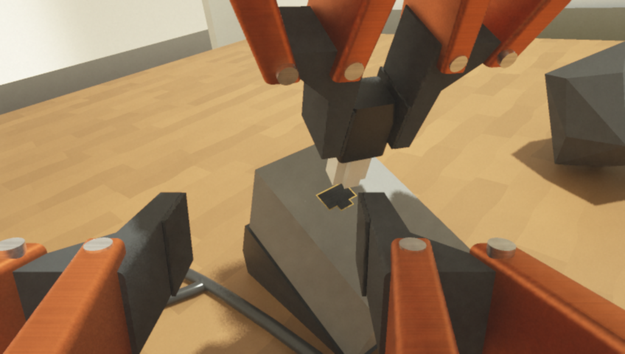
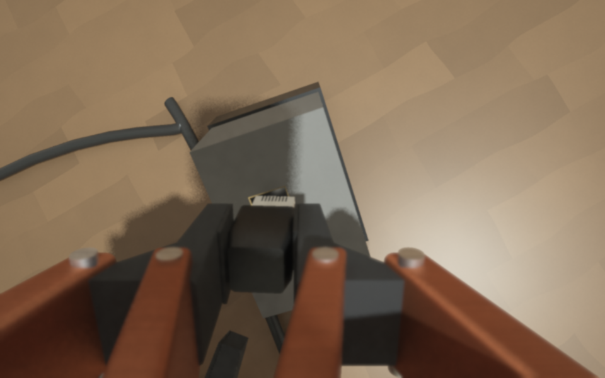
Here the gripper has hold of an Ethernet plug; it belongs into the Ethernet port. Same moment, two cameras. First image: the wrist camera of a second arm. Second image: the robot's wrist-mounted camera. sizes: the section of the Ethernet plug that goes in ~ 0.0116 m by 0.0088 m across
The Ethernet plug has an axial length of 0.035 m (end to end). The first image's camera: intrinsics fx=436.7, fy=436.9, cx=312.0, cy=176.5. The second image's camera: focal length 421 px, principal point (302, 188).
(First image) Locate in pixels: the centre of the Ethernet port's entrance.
(336, 195)
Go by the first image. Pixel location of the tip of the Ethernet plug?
(345, 174)
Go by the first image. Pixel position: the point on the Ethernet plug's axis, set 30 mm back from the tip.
(363, 107)
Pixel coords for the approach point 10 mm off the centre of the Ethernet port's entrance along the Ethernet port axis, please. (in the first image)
(342, 176)
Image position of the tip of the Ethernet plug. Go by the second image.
(275, 206)
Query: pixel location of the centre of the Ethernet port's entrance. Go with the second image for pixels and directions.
(270, 202)
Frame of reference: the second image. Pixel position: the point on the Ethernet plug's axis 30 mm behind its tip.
(260, 257)
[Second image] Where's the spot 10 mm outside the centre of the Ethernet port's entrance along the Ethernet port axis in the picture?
(268, 214)
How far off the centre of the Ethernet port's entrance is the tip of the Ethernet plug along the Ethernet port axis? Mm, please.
8.1 mm
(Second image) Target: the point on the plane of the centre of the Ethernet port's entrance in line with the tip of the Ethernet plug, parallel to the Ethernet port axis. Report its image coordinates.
(277, 196)
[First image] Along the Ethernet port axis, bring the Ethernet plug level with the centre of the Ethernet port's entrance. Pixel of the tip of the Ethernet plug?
(340, 190)
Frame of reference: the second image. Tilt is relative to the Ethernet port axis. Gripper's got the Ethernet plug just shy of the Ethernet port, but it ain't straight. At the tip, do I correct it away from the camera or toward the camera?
Away
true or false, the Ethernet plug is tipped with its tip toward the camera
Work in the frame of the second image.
true
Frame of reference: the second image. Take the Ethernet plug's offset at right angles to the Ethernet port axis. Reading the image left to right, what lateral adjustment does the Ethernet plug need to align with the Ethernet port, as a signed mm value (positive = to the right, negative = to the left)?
-1.7 mm
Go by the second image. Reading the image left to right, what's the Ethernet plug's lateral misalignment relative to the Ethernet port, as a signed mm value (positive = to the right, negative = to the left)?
+1.7 mm
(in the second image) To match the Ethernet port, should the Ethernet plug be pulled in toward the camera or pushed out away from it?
Pushed out
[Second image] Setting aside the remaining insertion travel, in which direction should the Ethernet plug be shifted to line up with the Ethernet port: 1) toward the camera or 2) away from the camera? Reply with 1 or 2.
2
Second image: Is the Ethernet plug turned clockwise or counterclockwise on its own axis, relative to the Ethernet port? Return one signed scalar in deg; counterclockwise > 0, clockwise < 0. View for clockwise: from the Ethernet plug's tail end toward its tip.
-19
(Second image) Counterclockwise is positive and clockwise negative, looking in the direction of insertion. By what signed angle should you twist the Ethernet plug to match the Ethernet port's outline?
+19°
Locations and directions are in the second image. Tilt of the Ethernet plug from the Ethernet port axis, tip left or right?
Right
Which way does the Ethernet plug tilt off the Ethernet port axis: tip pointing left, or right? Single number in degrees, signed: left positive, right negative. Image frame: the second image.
-4
